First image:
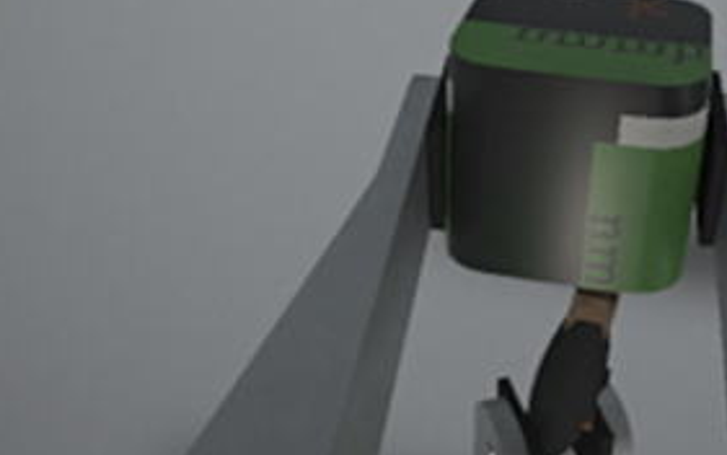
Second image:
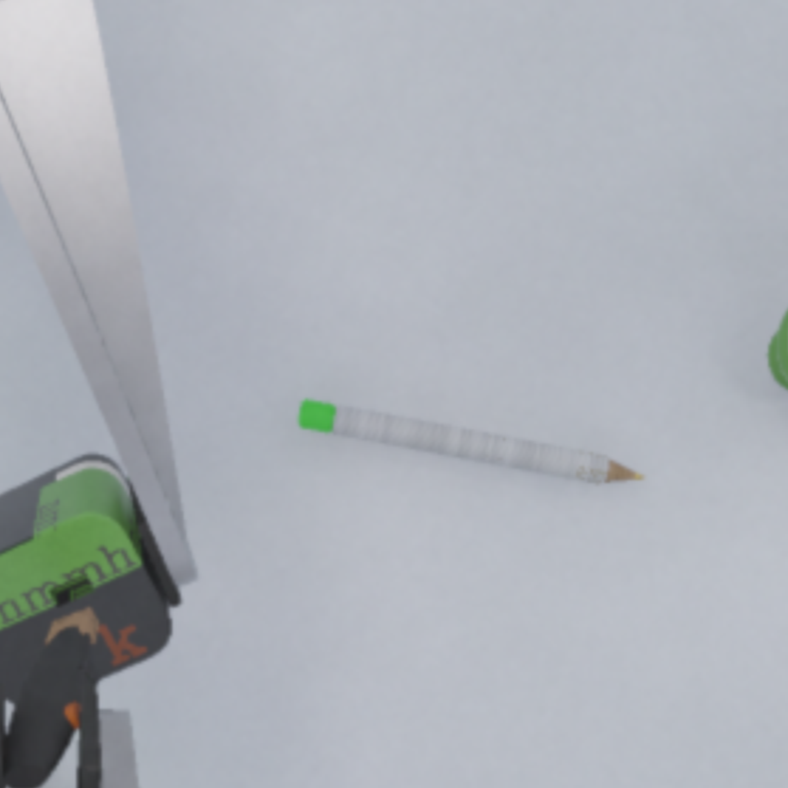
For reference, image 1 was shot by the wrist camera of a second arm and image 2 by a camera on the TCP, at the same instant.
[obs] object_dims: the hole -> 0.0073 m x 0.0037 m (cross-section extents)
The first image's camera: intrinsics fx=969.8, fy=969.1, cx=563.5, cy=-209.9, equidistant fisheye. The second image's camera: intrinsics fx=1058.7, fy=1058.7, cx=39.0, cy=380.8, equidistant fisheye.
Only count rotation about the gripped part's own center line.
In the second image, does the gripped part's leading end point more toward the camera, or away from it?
away
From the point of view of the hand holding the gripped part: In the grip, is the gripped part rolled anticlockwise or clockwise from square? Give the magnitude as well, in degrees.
30° anticlockwise
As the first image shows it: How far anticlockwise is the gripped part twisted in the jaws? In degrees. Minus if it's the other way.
-30
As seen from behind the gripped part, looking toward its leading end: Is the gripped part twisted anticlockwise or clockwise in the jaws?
anticlockwise
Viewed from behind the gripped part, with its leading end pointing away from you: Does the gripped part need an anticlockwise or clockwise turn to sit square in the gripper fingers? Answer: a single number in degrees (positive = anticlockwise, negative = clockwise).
-30
